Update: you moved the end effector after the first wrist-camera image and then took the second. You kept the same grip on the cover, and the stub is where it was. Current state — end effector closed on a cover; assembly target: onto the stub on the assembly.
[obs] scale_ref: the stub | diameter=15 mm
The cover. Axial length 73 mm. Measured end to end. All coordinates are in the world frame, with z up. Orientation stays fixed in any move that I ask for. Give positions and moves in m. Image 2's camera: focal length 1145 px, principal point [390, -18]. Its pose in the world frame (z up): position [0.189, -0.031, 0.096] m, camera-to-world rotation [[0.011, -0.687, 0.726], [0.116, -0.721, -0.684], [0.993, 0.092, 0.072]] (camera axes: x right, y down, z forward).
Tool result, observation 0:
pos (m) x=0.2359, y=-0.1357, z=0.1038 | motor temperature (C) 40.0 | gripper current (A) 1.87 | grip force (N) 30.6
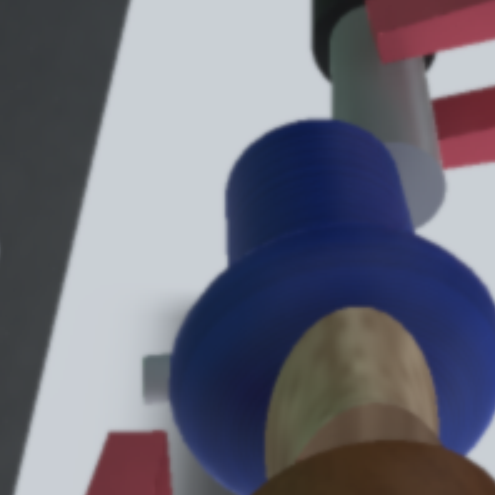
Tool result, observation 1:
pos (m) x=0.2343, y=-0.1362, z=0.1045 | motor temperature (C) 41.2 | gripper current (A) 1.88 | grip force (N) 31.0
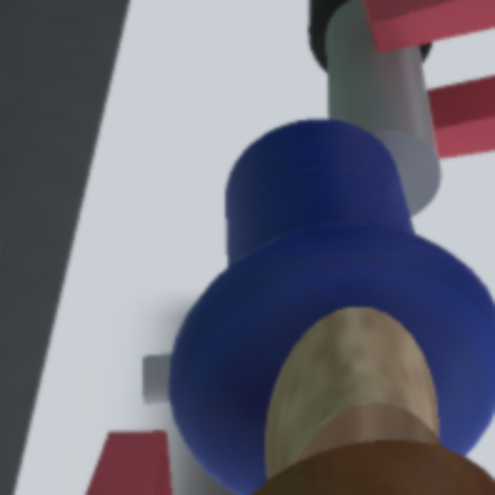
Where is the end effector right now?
x=0.2343, y=-0.1362, z=0.1045
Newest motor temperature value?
41.2 C
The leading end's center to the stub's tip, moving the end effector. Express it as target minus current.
x=0.0031, y=0.0003, z=0.0095
